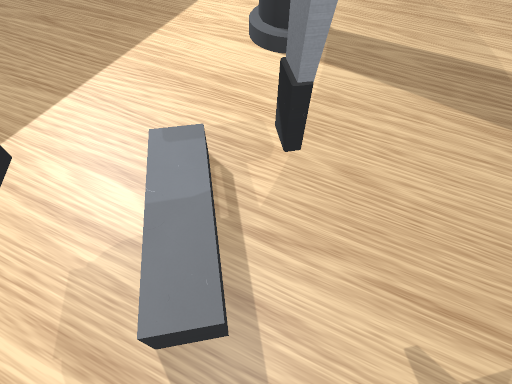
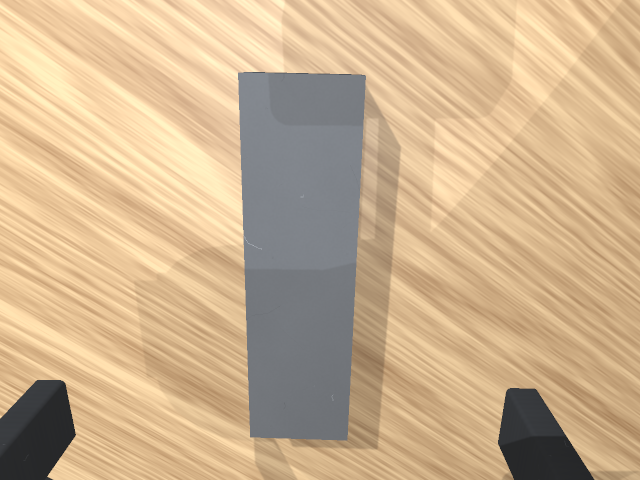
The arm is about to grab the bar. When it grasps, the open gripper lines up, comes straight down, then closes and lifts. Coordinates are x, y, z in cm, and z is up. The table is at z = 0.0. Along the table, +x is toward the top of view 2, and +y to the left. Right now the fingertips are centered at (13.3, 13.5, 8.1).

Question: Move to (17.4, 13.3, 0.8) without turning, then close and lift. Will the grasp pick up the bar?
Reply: Yes.

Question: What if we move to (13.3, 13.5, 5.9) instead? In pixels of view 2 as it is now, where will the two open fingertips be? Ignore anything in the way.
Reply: (110, 357) and (475, 363)

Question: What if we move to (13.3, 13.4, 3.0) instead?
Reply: (149, 309) and (453, 314)
